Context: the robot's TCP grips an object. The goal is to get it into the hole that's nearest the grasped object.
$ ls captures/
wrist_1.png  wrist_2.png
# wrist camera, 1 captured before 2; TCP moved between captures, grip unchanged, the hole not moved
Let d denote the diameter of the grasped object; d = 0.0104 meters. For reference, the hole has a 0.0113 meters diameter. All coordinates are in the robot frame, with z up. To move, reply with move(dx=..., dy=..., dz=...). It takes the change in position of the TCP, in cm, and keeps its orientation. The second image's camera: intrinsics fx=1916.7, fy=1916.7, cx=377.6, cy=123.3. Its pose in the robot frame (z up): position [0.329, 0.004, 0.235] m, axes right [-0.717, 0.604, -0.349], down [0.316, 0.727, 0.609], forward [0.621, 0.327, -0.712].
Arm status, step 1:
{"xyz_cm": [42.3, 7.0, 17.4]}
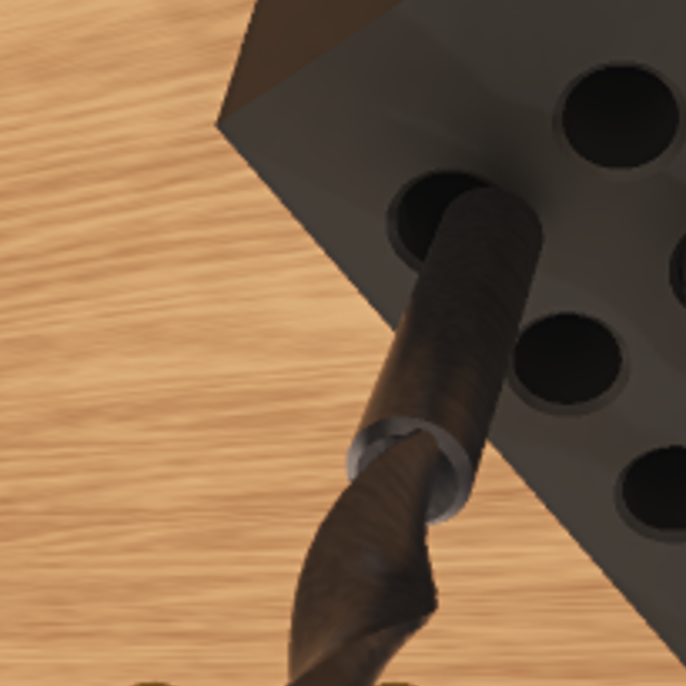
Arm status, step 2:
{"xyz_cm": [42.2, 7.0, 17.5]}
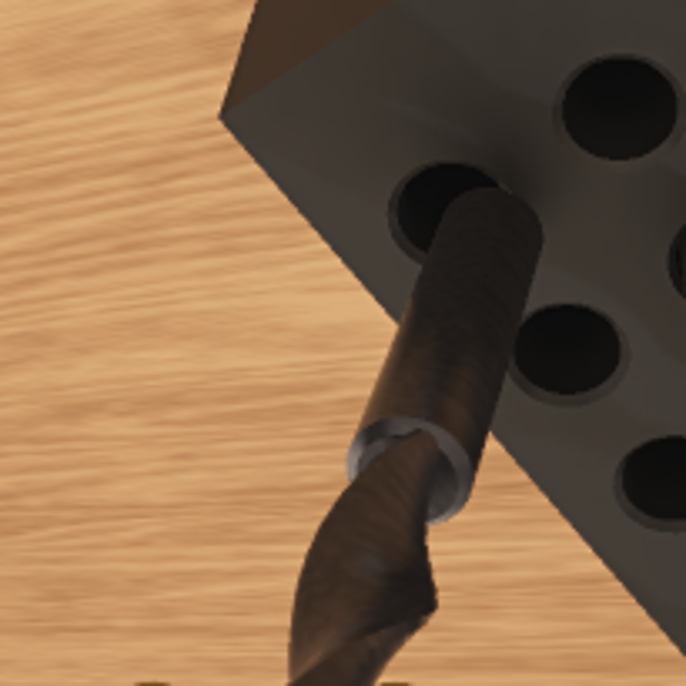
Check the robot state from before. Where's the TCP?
[42.2, 7.0, 17.5]
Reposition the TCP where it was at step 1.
move(dx=0.1, dy=0.0, dz=-0.1)
